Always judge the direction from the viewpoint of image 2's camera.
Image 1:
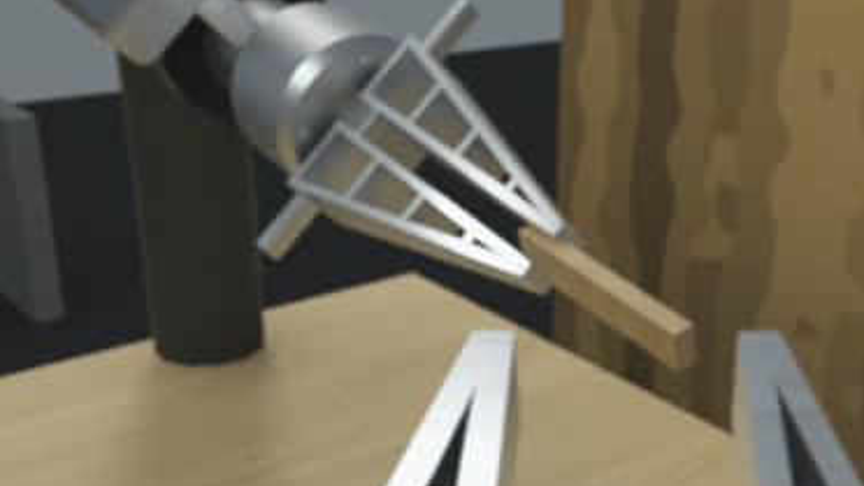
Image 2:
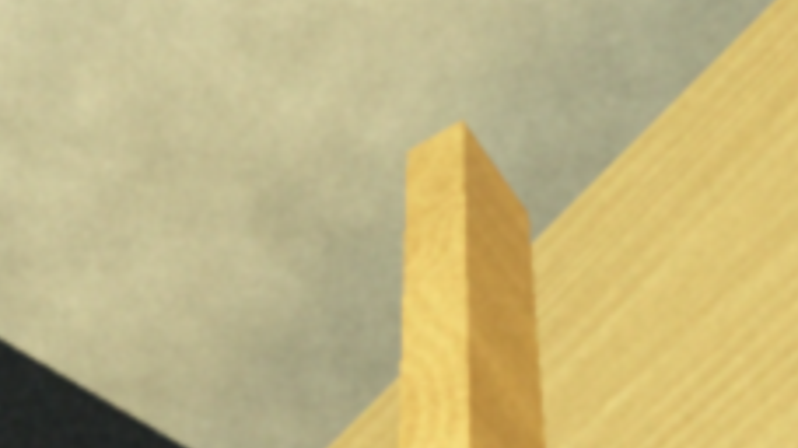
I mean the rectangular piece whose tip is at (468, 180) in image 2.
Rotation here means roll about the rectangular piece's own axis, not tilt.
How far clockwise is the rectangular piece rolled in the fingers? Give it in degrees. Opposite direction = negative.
-32
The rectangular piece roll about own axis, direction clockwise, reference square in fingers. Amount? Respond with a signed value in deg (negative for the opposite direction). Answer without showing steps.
-32
